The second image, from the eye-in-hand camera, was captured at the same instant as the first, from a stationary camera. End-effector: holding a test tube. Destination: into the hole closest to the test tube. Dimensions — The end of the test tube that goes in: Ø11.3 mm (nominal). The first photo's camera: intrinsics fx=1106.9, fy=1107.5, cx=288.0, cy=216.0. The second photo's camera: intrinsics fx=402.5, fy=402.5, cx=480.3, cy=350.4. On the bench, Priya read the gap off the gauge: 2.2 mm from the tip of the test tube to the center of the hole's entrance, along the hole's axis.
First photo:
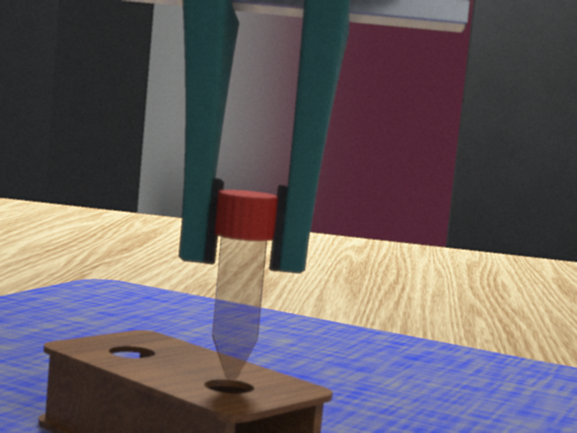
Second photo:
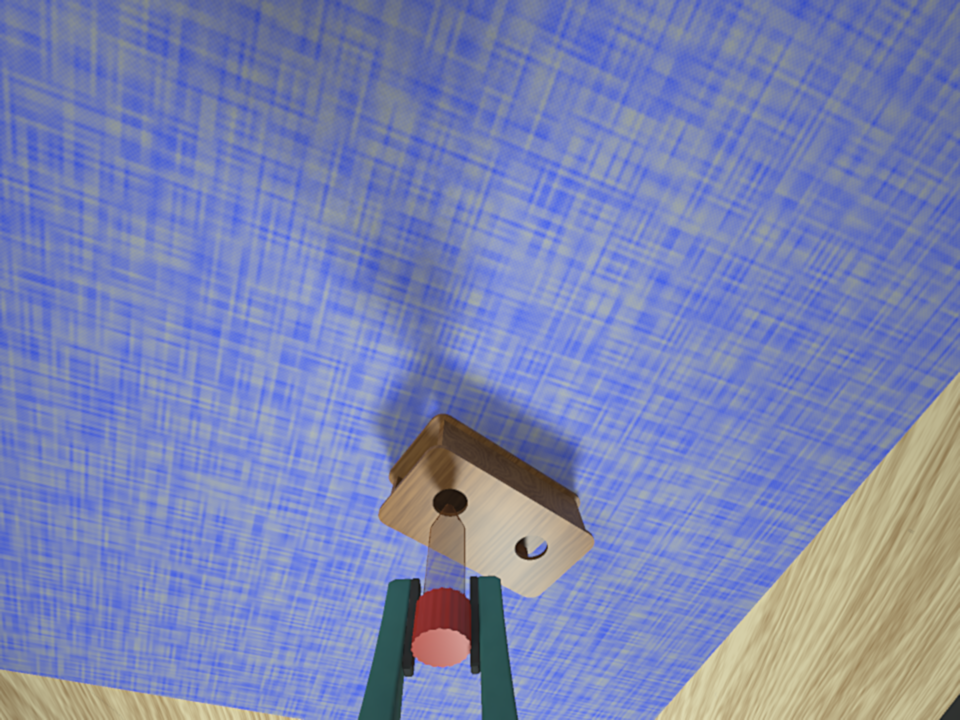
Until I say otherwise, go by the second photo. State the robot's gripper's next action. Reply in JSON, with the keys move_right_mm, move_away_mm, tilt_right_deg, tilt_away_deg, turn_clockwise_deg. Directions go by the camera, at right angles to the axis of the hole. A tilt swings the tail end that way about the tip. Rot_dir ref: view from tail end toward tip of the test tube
{"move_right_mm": 0.3, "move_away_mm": 0.0, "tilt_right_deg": 0, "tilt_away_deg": 0, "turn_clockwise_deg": 0}
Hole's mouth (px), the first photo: (229, 386)
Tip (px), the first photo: (231, 377)
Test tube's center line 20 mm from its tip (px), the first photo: (238, 297)
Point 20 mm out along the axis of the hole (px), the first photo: (236, 306)
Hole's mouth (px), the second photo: (450, 502)
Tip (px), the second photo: (449, 507)
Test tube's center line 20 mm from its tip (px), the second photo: (446, 557)
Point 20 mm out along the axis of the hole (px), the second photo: (447, 551)
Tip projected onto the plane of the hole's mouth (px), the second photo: (449, 502)
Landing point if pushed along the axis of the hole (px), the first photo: (230, 386)
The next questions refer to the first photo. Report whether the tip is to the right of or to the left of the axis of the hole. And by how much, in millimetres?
0.3 mm right
